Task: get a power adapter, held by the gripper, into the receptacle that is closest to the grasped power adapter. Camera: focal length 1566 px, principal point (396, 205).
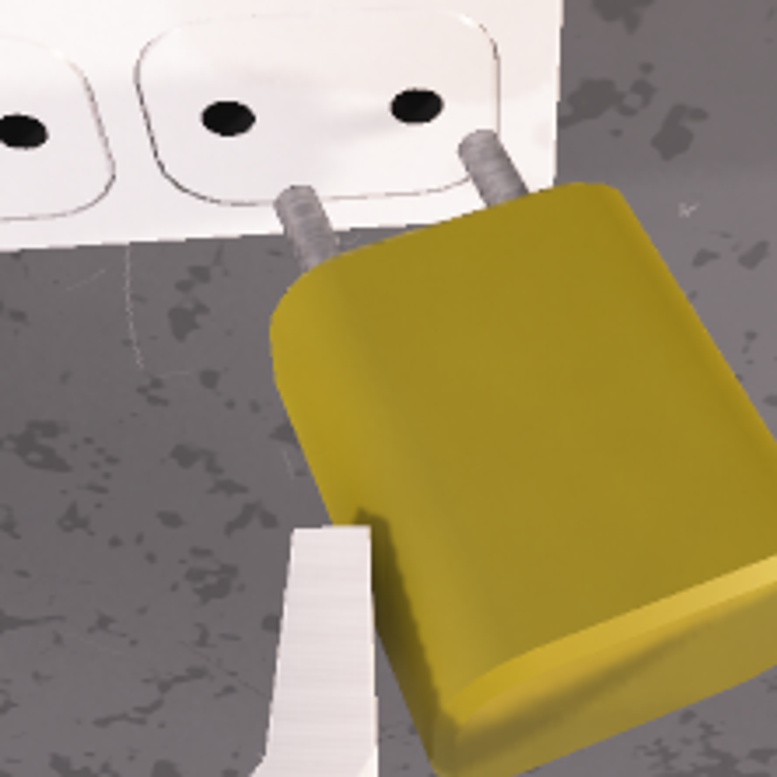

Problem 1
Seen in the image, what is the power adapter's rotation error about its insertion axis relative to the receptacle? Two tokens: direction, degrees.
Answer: clockwise 3
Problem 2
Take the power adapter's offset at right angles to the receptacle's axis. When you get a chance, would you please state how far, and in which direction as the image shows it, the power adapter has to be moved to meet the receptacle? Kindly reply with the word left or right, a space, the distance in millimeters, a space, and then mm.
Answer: left 6.1 mm
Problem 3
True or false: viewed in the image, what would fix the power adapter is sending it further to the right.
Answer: False
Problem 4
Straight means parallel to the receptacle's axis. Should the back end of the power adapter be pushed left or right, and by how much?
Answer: Left, 19°
